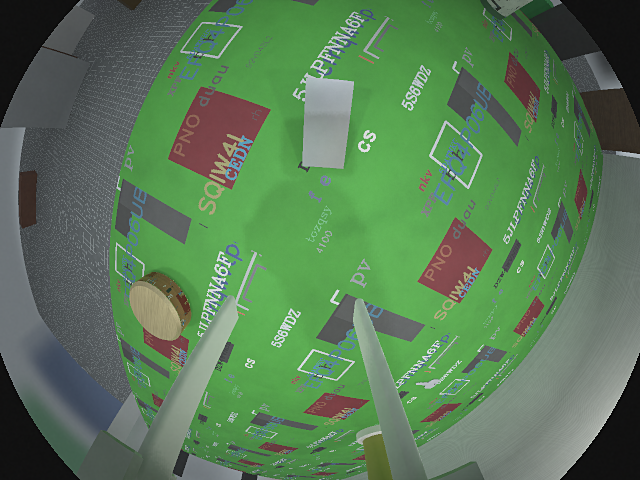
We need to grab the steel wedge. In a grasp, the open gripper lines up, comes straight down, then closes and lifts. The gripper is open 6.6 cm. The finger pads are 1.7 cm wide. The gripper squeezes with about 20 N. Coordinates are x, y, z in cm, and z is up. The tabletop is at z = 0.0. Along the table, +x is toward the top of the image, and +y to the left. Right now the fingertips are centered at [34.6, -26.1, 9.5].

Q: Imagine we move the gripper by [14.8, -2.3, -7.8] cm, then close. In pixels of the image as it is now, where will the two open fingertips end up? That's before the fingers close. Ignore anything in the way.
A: [288, 90] and [366, 93]

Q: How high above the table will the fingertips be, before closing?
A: 1.7 cm

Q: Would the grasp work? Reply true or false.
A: true
